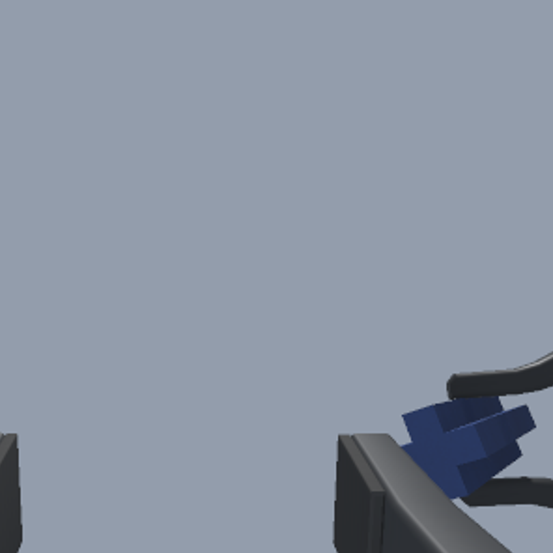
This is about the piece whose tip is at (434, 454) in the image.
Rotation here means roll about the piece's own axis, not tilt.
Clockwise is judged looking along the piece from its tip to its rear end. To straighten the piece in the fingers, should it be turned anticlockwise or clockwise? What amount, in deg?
clockwise, 16°

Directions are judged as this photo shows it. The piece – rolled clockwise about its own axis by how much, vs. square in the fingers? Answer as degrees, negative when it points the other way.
-16

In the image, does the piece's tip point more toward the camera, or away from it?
toward
